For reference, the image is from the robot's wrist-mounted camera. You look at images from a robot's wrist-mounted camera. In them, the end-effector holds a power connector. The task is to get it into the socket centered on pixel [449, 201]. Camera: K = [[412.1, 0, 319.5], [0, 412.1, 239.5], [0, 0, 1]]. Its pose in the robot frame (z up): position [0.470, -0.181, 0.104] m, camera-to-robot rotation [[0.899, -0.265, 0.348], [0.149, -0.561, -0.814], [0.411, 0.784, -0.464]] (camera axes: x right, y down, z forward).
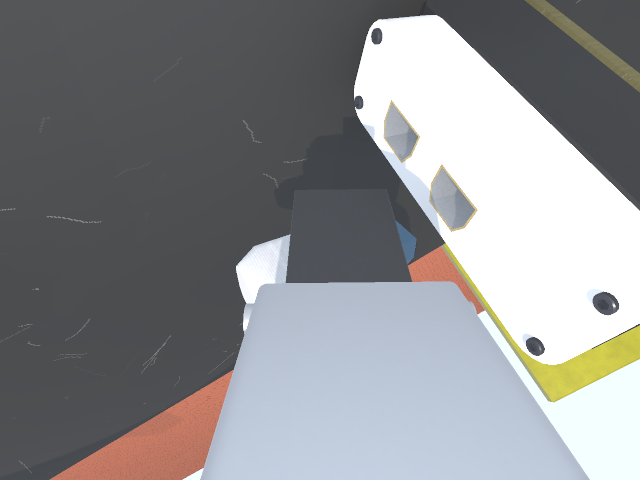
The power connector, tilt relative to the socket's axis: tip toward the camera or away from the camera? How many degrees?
toward, 1 degree
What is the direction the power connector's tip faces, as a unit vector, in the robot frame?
[1.00, 0.03, -0.03]
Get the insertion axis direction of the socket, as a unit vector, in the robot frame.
[1.00, 0.00, 0.00]
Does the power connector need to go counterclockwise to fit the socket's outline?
No
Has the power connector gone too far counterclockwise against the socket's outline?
Yes
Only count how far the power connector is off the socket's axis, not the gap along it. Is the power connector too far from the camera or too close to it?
Too far from the camera, by 13.8 mm.
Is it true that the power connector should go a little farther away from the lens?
No
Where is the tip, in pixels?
(399, 239)
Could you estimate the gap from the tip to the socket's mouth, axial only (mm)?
9.7 mm
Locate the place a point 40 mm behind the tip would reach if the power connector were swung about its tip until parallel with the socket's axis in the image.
(268, 281)
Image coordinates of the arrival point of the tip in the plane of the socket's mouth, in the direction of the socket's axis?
(426, 230)
